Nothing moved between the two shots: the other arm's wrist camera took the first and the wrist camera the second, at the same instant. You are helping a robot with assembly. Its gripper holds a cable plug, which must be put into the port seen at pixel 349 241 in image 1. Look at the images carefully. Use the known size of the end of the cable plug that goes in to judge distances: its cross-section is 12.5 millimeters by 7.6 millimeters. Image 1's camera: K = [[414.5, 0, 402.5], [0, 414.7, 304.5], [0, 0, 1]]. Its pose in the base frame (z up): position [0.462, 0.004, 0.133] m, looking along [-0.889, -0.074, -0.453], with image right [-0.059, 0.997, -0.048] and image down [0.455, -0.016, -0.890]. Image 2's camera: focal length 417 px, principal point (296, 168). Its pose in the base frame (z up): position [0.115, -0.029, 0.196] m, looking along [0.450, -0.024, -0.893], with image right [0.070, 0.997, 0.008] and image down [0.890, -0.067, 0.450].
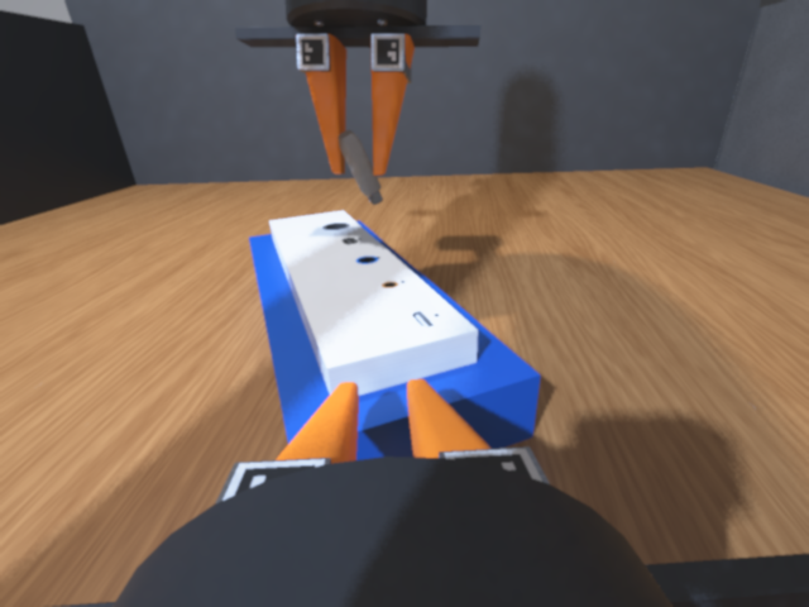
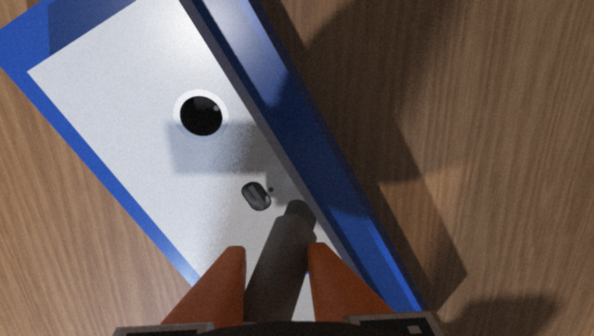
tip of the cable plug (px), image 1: (376, 200)
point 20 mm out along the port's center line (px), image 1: (346, 211)
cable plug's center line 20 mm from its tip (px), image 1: (363, 172)
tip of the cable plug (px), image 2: (302, 211)
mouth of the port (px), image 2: (256, 196)
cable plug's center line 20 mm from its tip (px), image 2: (285, 258)
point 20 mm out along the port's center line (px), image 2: (252, 224)
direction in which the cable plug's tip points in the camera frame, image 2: [0.28, -0.66, 0.70]
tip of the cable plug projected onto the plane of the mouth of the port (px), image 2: (301, 178)
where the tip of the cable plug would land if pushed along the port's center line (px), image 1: (379, 236)
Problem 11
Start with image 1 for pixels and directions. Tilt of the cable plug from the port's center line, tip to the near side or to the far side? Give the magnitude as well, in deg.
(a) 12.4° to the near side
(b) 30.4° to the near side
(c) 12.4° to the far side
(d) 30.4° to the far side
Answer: c
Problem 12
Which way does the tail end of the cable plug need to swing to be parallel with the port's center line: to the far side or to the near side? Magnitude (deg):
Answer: 12.4° to the far side
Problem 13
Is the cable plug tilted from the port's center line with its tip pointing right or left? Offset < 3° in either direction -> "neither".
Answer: right
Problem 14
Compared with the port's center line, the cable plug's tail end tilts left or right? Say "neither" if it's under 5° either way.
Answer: left
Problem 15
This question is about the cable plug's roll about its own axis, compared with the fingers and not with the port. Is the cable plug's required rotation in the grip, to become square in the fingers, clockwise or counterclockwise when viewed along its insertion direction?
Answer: Clockwise
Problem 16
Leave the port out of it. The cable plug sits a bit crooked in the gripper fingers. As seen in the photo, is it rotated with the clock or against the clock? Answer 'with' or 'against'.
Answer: against
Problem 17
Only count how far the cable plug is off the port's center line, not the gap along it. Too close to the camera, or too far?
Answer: Too far.
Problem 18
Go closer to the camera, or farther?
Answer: Closer.
